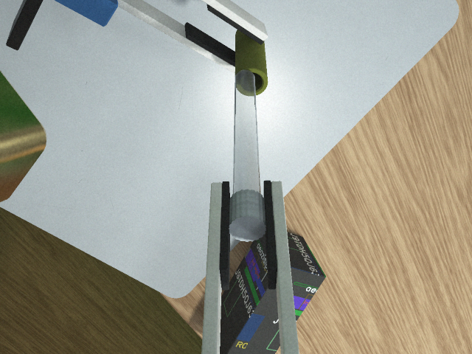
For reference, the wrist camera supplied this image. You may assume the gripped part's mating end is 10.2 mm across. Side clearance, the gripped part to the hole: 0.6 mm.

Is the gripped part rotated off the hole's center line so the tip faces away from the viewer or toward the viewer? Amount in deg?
Away, 4 deg
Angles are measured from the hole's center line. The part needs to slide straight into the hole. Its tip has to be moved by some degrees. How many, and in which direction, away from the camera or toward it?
4 degrees, toward the camera.
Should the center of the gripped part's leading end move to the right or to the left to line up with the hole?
Right
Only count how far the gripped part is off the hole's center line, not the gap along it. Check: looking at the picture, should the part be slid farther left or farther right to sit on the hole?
Farther right
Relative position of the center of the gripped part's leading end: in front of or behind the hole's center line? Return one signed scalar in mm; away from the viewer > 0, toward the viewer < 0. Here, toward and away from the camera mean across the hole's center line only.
-3.5
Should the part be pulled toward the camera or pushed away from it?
pushed
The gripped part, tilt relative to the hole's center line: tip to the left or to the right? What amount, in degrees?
0 deg
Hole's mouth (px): [251, 83]
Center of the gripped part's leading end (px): [244, 77]
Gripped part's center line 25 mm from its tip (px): [245, 104]
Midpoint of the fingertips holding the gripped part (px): [246, 191]
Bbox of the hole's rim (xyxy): [240, 73, 262, 92]
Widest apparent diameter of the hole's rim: 22 px
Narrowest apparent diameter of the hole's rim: 19 px
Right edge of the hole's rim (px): [262, 82]
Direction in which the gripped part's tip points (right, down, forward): [0.01, -0.66, 0.75]
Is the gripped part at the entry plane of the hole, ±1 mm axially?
Yes
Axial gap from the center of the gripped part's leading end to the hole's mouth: 0.4 mm
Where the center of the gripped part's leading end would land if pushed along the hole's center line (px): [244, 77]
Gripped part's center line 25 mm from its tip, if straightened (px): [245, 107]
